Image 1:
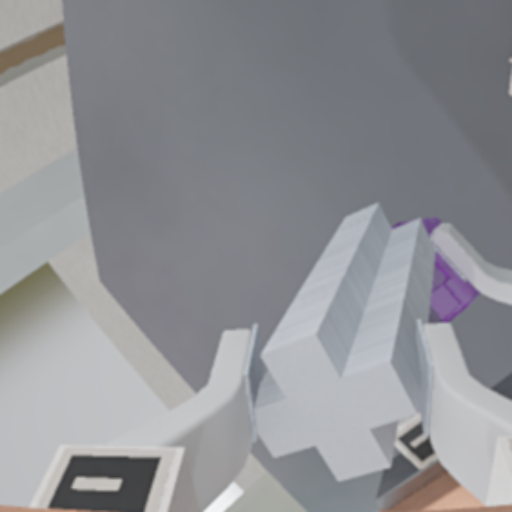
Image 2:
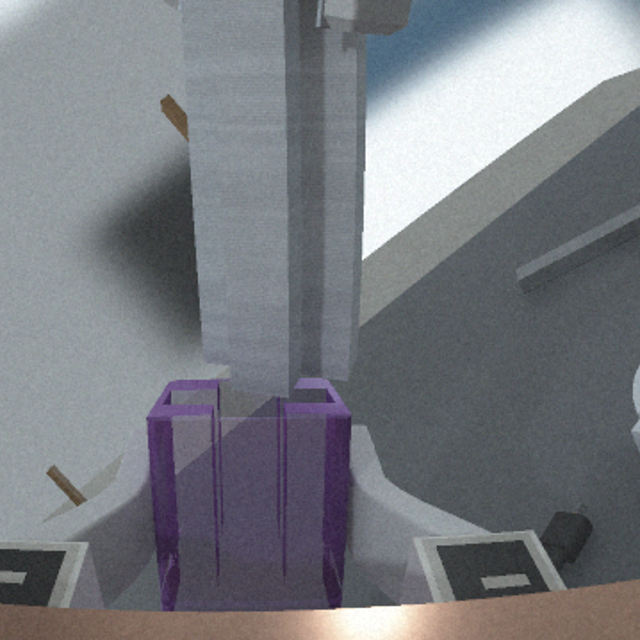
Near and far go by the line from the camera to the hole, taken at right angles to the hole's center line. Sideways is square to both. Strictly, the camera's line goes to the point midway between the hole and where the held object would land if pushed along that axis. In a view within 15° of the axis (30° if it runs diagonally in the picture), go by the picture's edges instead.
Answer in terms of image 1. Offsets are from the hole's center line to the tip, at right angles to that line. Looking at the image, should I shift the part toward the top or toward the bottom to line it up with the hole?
Shift it toward the bottom of the image.
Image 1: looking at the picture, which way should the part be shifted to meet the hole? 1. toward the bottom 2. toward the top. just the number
1
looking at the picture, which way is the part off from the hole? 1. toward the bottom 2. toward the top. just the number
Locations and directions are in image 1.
2
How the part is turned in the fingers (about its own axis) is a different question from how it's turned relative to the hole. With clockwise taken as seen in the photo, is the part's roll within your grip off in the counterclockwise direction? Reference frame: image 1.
Yes
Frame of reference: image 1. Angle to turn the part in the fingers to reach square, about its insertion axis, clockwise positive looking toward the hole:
+25.7°
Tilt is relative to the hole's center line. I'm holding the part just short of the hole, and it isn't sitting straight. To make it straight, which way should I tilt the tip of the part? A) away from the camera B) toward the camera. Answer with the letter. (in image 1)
B
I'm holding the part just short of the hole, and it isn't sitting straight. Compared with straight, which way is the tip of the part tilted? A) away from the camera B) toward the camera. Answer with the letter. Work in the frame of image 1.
A
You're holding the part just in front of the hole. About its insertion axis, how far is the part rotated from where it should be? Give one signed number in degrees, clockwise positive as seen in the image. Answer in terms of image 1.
+19.2°
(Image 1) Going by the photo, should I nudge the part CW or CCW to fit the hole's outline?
Nudge it 19.2° CCW.
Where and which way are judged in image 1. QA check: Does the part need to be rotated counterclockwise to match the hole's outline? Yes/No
Yes
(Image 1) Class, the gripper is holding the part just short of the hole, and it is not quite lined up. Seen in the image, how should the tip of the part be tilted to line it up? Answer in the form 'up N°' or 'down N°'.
down 17.0°
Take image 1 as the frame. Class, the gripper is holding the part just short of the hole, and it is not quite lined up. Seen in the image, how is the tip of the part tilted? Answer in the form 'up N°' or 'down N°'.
up 17.0°
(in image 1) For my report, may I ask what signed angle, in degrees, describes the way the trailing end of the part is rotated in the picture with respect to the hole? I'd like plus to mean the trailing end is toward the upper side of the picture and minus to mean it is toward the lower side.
-17.0°
